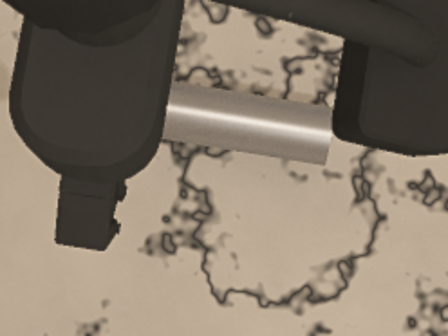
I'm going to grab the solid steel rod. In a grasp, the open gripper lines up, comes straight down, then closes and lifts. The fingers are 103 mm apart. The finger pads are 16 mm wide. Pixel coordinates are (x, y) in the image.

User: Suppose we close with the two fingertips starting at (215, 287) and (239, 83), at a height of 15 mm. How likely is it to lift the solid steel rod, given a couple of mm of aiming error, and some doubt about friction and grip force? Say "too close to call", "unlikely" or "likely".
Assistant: likely
